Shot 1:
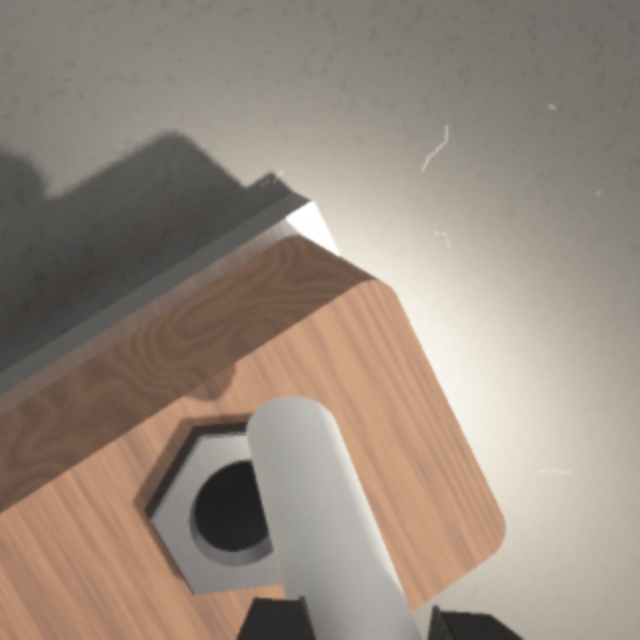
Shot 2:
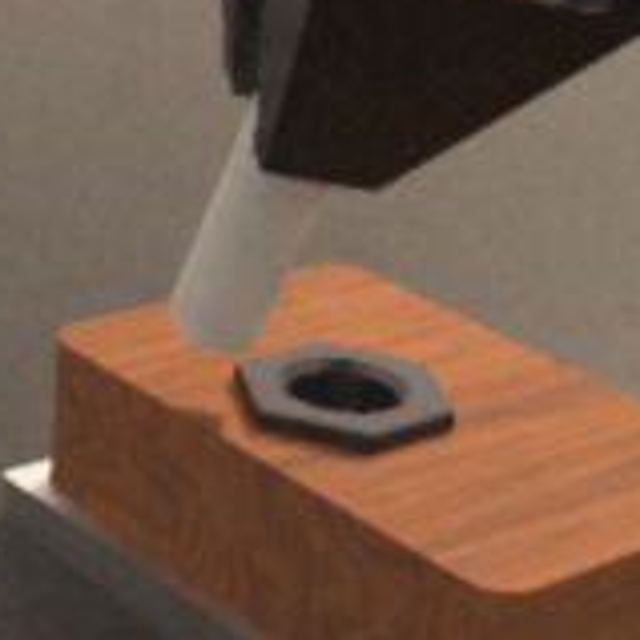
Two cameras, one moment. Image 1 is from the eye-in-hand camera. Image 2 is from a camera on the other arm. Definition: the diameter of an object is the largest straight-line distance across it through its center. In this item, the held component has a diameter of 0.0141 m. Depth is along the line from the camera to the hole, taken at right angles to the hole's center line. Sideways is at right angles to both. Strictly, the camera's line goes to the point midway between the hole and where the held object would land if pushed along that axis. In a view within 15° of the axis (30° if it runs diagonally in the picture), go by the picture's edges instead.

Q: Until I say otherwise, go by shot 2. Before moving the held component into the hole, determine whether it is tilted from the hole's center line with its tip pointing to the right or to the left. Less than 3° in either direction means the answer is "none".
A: Left
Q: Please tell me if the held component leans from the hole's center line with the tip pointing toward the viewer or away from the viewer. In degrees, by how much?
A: 12° away
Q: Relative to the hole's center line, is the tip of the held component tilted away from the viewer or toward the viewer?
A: Away
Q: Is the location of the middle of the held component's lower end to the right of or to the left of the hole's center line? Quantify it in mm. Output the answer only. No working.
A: 19.6 mm left
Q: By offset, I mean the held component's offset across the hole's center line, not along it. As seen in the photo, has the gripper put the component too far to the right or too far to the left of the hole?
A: It has put it too far to the left.
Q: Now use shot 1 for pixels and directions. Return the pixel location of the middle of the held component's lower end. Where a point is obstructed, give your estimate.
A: (291, 432)
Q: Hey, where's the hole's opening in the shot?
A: (243, 513)
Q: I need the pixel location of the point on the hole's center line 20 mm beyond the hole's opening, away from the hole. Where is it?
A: (305, 604)
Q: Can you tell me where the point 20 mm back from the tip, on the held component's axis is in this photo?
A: (326, 544)
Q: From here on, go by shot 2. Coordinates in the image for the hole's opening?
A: (343, 384)
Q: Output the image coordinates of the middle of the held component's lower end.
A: (214, 321)
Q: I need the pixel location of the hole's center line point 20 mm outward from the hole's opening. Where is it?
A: (358, 258)
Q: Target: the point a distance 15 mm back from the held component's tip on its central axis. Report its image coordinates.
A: (248, 241)
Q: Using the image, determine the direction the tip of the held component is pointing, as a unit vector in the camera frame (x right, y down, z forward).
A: [-0.26, 0.78, 0.57]
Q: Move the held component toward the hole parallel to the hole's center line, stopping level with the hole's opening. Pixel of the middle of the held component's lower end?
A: (209, 375)
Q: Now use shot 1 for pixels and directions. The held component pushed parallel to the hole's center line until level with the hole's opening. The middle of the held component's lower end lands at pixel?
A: (265, 404)
